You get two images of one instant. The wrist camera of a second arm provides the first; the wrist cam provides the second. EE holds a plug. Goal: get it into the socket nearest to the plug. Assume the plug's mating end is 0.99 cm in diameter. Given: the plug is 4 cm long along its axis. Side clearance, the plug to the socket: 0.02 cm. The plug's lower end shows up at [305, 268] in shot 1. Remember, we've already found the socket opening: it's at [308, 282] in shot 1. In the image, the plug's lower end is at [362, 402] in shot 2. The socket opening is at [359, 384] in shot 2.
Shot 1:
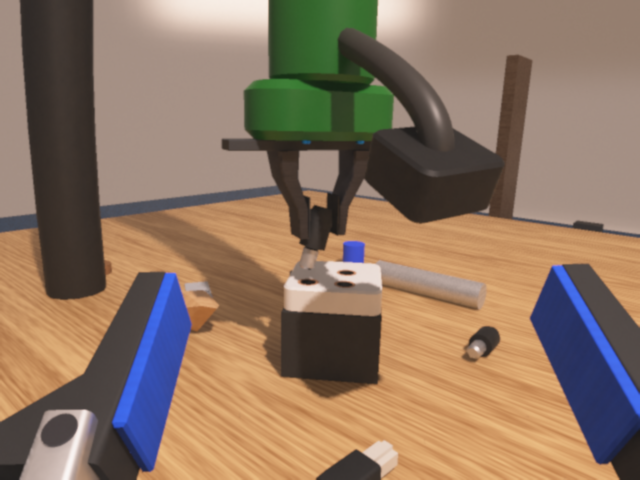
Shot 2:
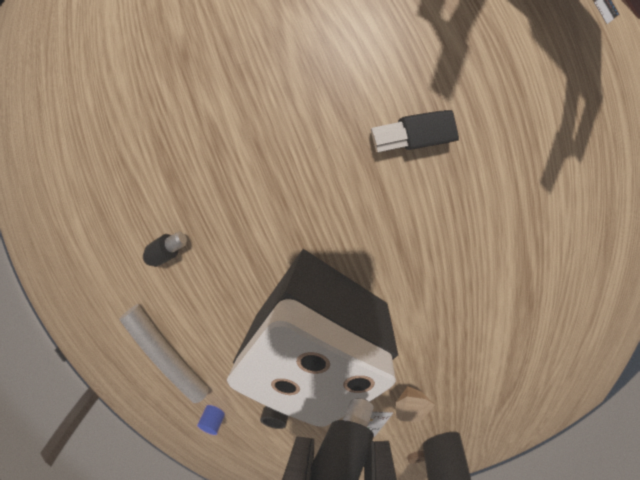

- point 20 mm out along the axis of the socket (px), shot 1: [308, 251]
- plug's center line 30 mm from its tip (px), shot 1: [318, 222]
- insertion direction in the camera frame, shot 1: [-0.02, 0.97, 0.24]
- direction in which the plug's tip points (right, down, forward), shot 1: [-0.26, 0.96, 0.08]
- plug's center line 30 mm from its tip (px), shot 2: [337, 467]
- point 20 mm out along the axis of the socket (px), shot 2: [359, 424]
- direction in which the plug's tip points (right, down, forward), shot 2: [0.37, -0.36, 0.85]
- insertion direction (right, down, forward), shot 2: [0.09, -0.37, 0.93]
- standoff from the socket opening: 9.2 mm
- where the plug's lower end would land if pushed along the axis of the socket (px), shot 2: [362, 385]
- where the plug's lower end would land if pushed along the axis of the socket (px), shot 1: [305, 282]

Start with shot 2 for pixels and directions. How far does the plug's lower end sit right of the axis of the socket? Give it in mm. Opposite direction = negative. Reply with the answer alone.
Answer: 1.4

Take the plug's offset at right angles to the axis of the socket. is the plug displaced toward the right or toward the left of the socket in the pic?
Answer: toward the right

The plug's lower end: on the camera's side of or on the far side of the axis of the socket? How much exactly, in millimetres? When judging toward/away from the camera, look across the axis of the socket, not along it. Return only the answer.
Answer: far side, 0.6 mm

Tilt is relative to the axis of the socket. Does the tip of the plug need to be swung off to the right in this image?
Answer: No.

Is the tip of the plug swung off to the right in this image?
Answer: Yes.

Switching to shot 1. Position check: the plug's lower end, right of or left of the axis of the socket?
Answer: left
